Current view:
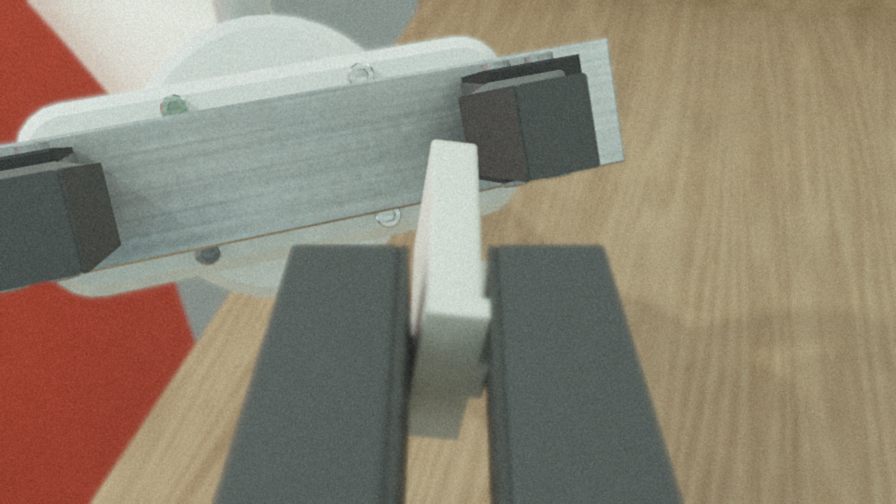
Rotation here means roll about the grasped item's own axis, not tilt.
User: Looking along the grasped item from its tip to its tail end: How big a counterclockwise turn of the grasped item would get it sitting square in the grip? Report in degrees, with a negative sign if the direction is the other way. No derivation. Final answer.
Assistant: -8
